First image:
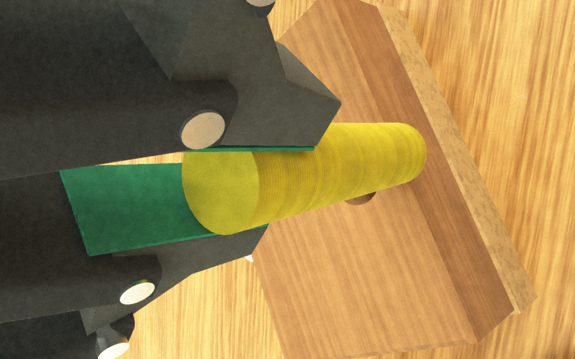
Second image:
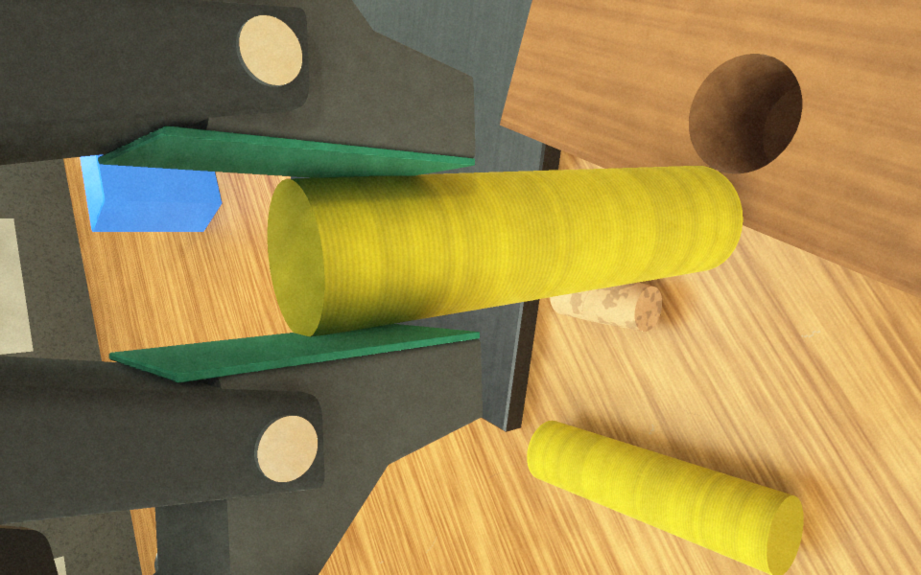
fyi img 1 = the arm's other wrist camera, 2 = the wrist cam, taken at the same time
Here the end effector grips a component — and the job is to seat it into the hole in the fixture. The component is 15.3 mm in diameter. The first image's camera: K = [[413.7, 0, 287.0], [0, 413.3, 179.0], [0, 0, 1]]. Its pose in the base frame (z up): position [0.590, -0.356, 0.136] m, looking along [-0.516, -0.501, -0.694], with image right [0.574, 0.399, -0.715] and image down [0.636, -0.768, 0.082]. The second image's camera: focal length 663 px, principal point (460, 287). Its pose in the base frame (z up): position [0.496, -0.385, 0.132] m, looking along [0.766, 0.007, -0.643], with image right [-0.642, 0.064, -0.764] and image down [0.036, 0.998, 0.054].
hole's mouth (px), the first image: (354, 176)
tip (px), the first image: (396, 153)
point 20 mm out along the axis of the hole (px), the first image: (305, 183)
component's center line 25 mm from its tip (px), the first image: (346, 160)
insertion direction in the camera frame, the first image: [0.71, -0.08, 0.69]
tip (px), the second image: (695, 219)
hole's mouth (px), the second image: (741, 114)
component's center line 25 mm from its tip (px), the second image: (567, 232)
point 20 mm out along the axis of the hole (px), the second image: (658, 95)
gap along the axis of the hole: 1.2 mm
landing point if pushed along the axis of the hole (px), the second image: (699, 219)
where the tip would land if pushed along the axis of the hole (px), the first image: (398, 153)
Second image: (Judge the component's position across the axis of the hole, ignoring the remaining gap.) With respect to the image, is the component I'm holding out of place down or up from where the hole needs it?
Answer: down
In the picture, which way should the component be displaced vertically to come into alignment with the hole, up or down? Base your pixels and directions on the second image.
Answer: Up
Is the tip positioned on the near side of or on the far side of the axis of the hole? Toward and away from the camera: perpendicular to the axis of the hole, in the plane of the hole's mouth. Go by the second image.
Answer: far side
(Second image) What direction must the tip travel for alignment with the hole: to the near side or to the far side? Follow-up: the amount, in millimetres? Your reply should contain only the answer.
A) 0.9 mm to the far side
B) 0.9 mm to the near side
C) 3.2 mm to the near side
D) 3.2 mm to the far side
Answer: C
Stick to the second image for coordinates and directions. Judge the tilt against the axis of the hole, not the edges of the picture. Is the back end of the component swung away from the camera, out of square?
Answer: Yes
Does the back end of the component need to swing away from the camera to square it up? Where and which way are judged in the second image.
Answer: No
